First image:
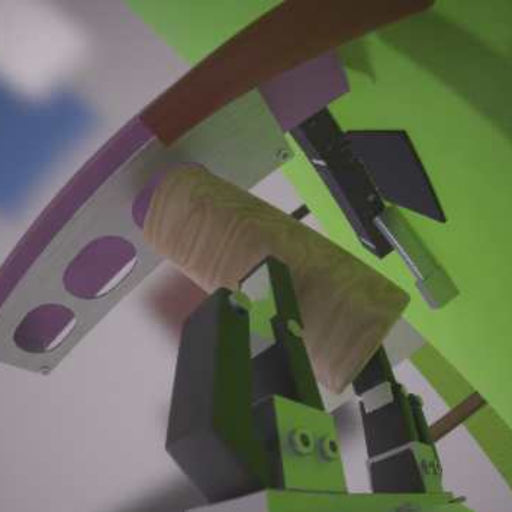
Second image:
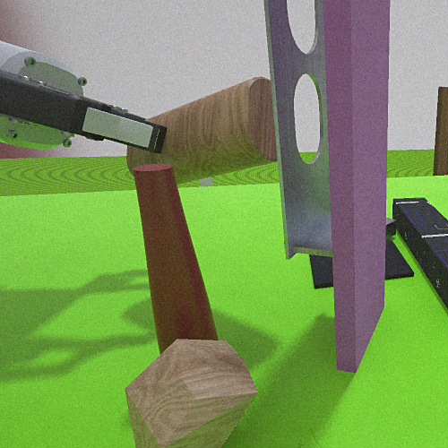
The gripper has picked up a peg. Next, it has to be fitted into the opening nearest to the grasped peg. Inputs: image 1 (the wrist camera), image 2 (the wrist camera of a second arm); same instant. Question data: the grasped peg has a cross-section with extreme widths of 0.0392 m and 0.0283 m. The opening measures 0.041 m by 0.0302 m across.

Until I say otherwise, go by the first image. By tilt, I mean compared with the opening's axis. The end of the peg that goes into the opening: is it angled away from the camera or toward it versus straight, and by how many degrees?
Toward the camera, 10°
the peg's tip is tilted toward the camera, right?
yes
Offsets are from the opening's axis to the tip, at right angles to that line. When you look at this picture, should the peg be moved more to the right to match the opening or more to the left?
right
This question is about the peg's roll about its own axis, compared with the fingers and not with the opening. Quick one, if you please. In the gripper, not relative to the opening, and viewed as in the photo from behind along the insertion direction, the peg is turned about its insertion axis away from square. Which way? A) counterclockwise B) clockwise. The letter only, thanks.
A
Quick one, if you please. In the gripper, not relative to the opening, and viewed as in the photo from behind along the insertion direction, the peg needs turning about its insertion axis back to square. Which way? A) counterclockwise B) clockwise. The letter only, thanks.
B
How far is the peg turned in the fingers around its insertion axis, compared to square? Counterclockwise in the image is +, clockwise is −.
16°
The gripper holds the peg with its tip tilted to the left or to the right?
The tip is tilted to the left.
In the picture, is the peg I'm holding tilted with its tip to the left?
Yes
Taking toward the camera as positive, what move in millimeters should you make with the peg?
-6.0 mm
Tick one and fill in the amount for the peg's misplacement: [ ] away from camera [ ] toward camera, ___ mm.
Toward camera, 6.0 mm
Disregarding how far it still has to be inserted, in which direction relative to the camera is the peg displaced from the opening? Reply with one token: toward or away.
toward
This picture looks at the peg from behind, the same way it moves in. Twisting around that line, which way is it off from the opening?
Counterclockwise.
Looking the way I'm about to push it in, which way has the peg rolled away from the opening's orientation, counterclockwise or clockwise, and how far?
Counterclockwise, 26°.
